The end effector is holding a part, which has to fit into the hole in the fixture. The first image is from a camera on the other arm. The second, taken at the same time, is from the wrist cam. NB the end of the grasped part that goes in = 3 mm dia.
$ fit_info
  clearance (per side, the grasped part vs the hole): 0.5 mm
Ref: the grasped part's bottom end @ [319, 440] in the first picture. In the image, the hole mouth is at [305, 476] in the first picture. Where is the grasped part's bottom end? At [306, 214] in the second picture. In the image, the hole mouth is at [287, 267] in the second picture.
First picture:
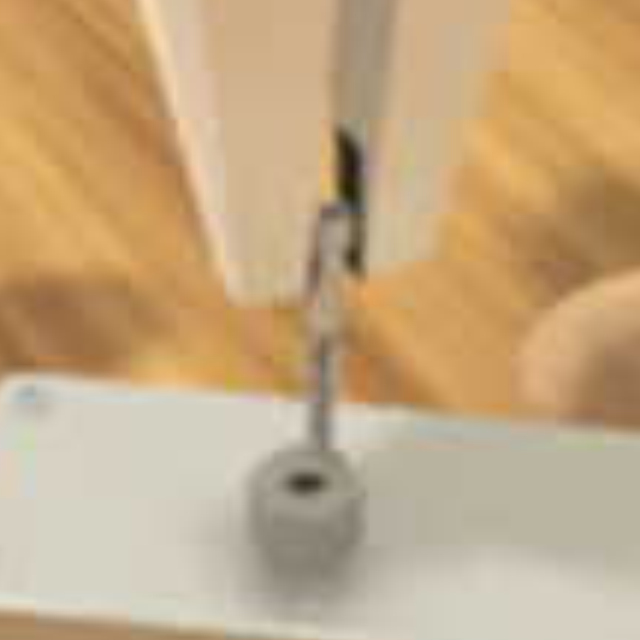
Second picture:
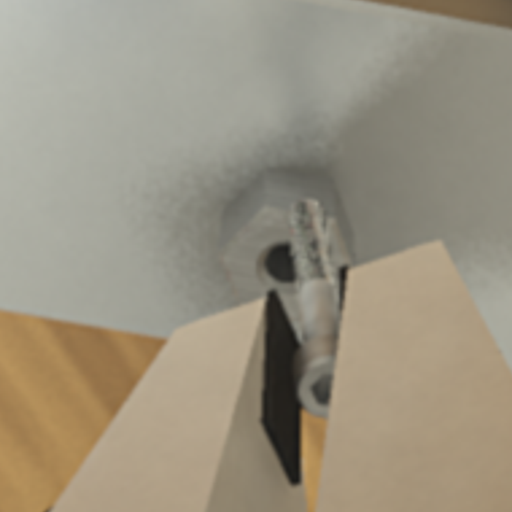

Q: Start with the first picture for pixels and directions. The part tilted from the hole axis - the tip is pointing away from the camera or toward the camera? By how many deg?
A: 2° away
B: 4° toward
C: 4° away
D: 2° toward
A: B
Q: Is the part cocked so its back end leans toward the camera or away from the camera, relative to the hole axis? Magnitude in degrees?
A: 4° away
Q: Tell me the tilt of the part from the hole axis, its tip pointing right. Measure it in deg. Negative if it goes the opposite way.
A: -3
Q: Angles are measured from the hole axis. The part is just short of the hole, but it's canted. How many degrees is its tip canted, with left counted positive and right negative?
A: +3°
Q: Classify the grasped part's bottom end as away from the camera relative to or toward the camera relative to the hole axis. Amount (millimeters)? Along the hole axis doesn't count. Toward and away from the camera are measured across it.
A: 5 mm away
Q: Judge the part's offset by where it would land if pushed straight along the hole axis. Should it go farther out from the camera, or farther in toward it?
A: Farther in toward the camera, 5 mm.
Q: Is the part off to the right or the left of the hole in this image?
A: The right
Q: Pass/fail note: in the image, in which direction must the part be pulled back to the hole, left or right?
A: Left
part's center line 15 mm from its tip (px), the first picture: [326, 310]
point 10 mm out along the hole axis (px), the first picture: [303, 395]
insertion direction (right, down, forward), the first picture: [0.00, 0.69, 0.72]
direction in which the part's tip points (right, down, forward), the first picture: [-0.05, 0.74, 0.67]
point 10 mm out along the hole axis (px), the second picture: [285, 338]
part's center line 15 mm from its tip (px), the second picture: [319, 307]
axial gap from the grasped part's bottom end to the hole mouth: 0 mm
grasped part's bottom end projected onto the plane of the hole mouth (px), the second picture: [306, 213]
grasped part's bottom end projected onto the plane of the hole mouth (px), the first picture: [320, 442]
